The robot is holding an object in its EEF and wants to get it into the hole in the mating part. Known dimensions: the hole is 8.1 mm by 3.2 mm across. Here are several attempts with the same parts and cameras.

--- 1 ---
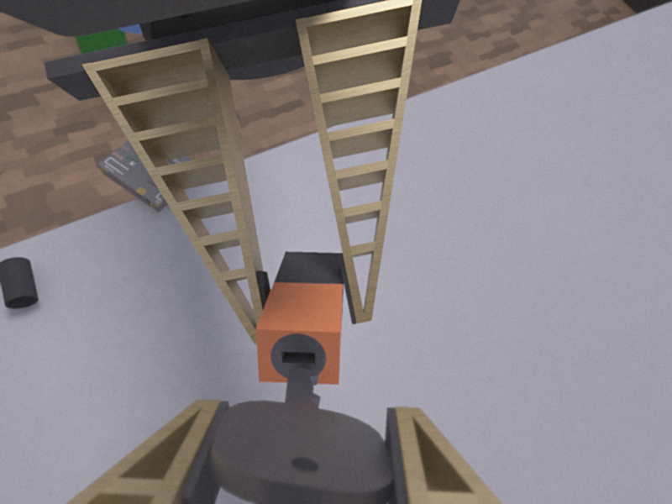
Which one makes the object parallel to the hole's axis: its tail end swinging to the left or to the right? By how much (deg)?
2° left
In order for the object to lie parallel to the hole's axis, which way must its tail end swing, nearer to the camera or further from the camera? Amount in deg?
19° further
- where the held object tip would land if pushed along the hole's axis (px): [304, 371]
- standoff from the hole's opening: 0.9 mm

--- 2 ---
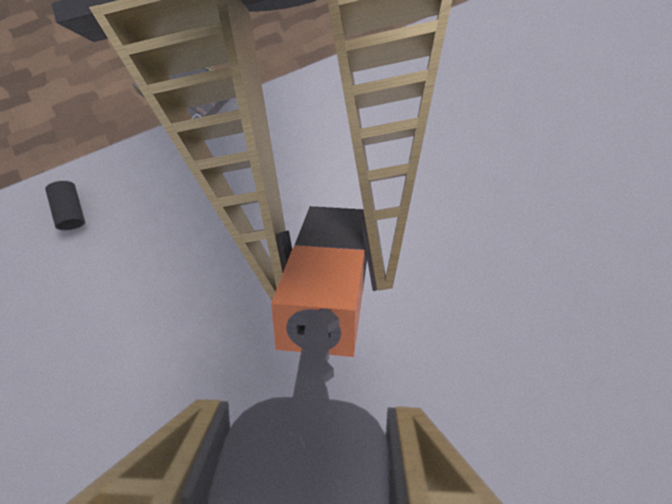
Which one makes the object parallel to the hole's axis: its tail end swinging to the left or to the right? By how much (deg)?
4° left
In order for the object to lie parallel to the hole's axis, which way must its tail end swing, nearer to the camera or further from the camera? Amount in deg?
2° nearer
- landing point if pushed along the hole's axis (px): [326, 309]
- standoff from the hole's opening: 1.2 mm

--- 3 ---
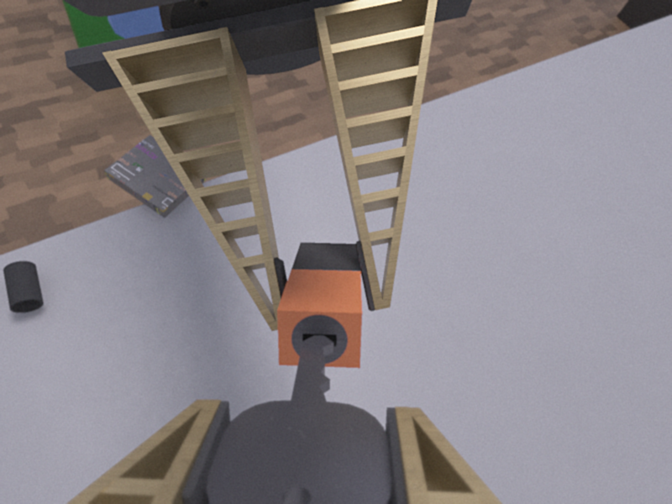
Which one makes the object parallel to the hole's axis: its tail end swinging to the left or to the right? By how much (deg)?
0°
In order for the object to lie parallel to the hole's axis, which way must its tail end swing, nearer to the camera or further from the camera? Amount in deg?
0°
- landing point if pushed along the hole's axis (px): [319, 339]
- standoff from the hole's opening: 0.1 mm

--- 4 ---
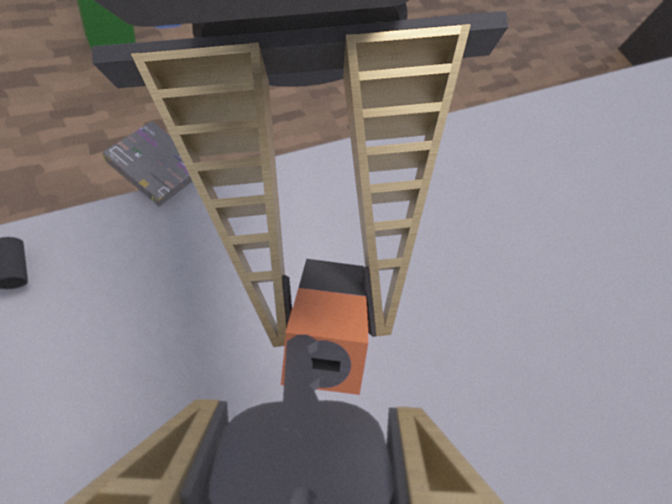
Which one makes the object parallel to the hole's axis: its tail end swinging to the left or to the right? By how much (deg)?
6° left
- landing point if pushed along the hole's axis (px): [302, 338]
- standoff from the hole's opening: 0.3 mm

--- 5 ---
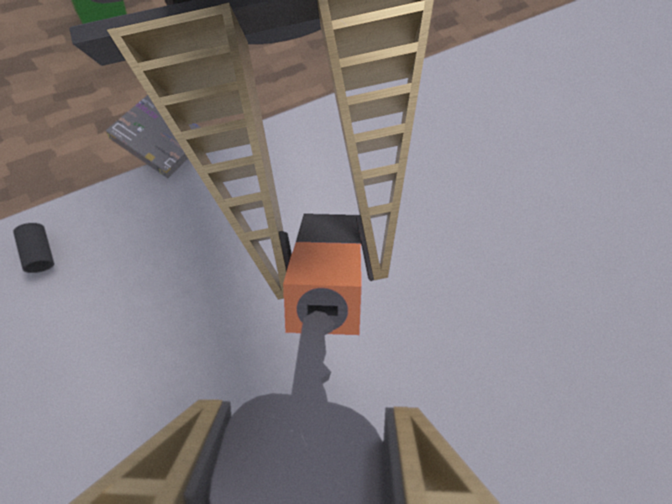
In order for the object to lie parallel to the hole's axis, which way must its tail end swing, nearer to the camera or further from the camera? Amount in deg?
7° nearer
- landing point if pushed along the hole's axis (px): [322, 290]
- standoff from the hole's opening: 11.7 mm

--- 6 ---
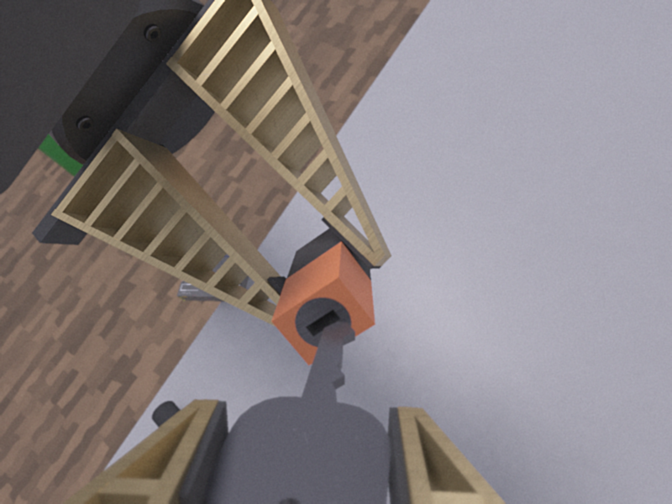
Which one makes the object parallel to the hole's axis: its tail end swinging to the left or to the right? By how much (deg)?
7° right
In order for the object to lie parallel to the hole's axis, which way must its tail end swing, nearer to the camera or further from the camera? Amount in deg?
9° nearer
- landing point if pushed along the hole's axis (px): [342, 322]
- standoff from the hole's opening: 2.1 mm

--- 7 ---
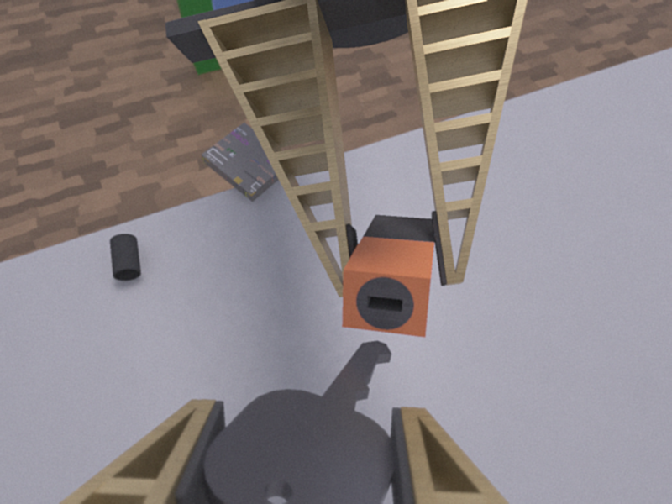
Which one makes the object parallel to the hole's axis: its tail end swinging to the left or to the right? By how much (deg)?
11° right
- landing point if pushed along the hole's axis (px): [382, 339]
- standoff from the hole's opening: 3.0 mm

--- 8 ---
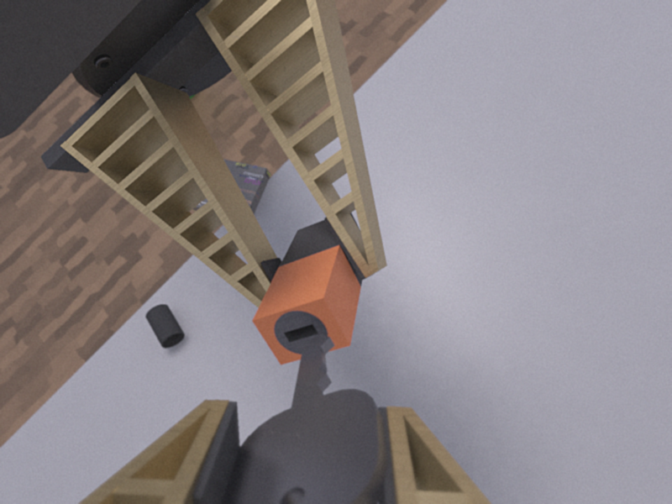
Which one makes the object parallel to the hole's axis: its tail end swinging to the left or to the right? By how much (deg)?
4° left
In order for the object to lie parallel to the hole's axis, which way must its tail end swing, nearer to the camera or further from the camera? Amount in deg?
11° further
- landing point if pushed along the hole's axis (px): [321, 334]
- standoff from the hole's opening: 2.3 mm
